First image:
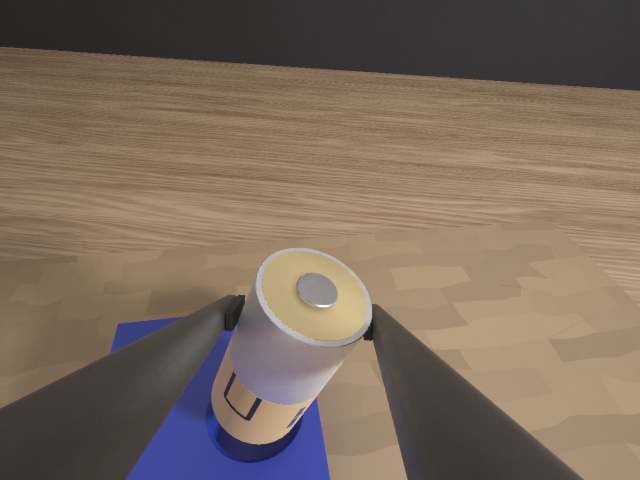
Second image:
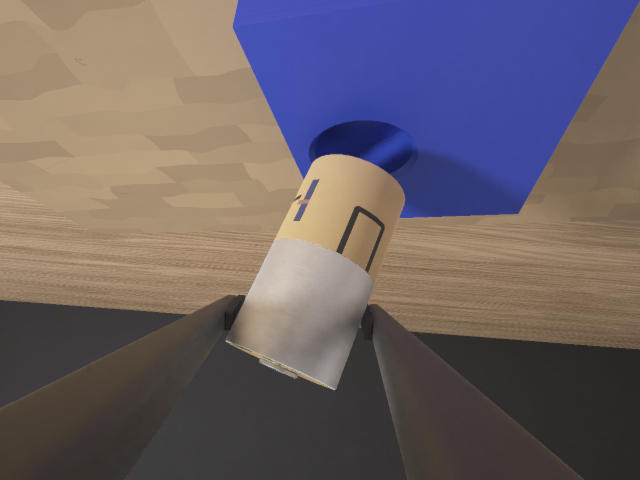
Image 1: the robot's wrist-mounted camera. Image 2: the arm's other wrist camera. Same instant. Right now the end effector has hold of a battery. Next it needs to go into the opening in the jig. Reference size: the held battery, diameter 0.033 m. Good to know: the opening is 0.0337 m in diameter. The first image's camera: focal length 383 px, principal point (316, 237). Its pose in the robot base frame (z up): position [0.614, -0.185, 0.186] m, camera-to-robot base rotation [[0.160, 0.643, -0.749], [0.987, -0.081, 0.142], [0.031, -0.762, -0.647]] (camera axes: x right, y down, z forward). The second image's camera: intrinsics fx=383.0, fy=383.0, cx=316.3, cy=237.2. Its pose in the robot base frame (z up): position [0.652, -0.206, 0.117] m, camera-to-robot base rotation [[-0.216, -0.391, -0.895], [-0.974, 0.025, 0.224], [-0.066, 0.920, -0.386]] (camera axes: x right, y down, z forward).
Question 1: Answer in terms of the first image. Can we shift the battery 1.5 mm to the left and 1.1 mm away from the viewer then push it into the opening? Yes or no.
No. Swing the battery's back end 18 deg to the left and 5 deg away from the viewer, pivoting on its tip. Then make that move, and push it straight in.
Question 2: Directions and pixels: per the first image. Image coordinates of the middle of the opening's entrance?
(255, 409)
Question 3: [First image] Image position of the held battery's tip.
(257, 396)
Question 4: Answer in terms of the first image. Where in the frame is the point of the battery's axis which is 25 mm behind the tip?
(277, 360)
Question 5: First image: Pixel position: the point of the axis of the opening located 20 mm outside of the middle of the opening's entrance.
(251, 383)
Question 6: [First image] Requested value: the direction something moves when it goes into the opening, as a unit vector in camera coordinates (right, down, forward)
[-0.03, 0.76, 0.65]
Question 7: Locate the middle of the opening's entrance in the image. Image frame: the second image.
(362, 156)
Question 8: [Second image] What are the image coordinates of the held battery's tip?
(356, 186)
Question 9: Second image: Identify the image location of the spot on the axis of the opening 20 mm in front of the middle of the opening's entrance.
(361, 208)
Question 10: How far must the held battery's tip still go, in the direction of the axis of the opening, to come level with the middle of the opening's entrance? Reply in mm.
12.3 mm
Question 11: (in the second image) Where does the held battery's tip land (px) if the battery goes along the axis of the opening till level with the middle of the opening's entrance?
(357, 155)
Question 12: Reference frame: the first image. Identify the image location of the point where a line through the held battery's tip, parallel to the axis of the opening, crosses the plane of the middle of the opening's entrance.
(259, 411)
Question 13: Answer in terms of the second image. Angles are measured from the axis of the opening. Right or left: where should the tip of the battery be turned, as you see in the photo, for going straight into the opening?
left
